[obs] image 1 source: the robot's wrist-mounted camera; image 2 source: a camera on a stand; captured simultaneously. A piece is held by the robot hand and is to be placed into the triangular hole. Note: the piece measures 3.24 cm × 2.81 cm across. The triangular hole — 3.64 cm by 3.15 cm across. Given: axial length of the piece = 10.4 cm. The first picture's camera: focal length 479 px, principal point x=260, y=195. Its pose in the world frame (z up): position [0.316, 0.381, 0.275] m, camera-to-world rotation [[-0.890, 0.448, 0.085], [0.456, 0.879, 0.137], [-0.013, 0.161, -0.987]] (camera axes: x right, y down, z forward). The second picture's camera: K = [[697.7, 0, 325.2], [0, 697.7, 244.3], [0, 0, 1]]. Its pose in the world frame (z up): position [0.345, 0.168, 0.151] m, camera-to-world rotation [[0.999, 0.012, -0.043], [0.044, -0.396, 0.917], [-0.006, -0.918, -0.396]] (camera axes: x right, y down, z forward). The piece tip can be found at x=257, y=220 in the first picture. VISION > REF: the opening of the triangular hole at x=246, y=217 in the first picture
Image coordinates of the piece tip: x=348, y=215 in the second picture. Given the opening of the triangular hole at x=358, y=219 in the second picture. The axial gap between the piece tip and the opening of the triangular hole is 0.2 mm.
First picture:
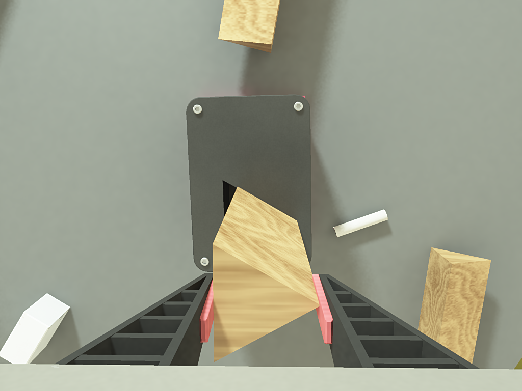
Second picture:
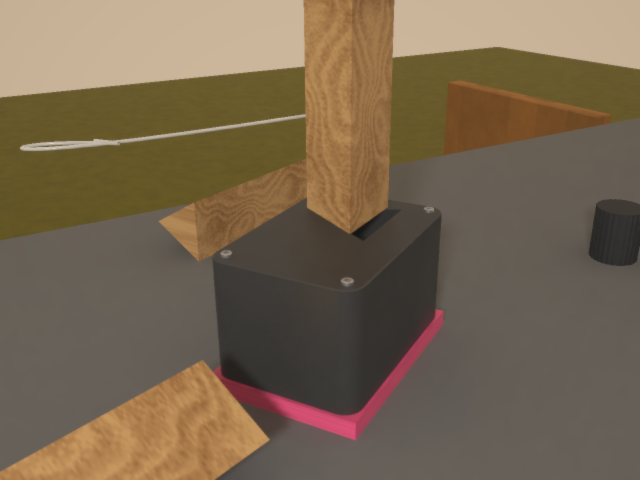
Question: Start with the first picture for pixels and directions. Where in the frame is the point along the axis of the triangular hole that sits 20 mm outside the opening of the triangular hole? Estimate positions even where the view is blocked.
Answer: x=244, y=227
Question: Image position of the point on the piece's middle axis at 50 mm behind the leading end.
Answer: x=254, y=249
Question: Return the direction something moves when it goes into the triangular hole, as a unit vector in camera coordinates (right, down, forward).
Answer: [0.01, -0.16, 0.99]
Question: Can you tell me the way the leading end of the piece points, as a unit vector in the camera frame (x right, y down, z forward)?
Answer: [0.01, -0.16, 0.99]
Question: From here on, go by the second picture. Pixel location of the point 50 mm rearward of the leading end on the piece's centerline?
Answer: x=349, y=86
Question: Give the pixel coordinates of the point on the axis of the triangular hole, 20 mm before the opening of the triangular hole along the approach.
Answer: x=359, y=169
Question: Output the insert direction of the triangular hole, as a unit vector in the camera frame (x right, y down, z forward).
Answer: [0.01, 0.92, 0.40]
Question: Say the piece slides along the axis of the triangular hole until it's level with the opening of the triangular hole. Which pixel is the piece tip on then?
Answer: x=348, y=216
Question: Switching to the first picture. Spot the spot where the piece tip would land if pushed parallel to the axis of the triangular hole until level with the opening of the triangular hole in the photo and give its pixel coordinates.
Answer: x=257, y=220
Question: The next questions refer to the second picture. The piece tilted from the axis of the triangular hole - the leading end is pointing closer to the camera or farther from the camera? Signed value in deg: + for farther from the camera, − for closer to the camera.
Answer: 0
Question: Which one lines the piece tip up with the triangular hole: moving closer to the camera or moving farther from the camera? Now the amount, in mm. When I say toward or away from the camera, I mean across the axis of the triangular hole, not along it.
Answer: closer, 3.6 mm
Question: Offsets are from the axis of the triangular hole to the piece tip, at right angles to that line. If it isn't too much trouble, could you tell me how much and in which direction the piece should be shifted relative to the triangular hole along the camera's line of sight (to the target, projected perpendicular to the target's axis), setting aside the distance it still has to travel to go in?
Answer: 3.6 mm toward the camera
